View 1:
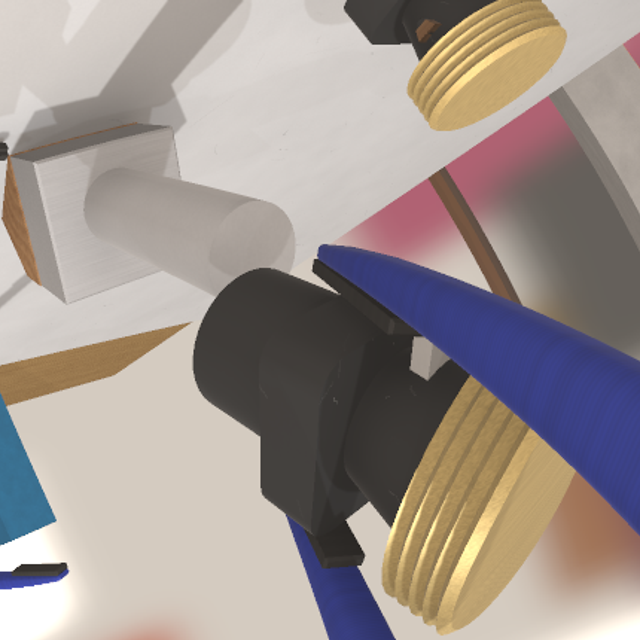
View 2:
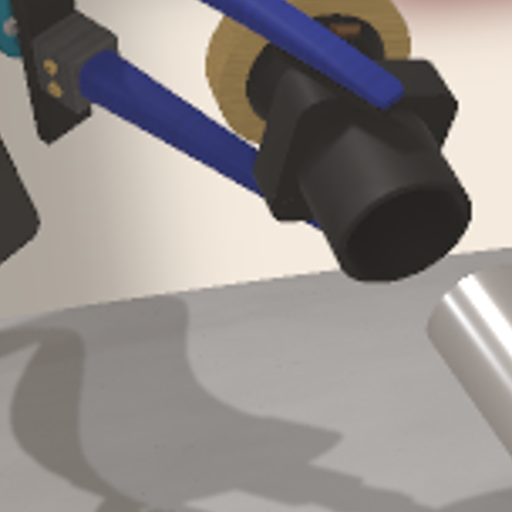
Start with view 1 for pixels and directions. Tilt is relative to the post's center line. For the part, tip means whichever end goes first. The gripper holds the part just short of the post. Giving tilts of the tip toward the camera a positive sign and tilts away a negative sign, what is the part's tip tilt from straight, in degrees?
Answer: +6°
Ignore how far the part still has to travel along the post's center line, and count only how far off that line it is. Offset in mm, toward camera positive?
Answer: 3.7 mm
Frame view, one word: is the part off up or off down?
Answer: down
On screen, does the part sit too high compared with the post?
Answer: No
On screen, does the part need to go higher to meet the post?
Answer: Yes
